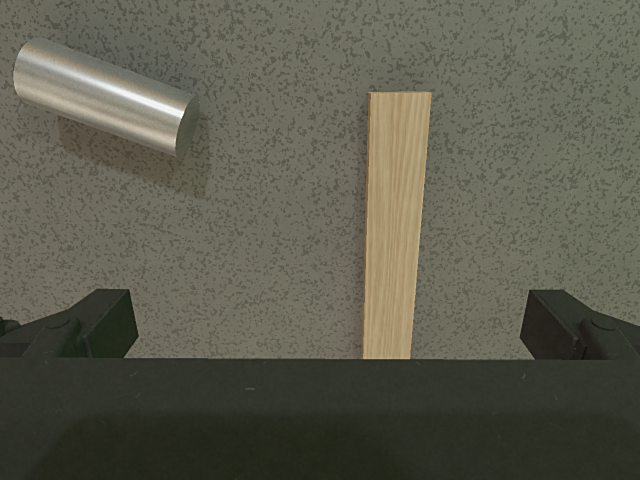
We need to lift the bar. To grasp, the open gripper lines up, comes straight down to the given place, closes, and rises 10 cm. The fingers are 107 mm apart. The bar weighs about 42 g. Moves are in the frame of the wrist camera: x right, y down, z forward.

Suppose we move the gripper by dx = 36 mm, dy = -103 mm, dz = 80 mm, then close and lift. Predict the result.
The fingers miss it, and close on air.
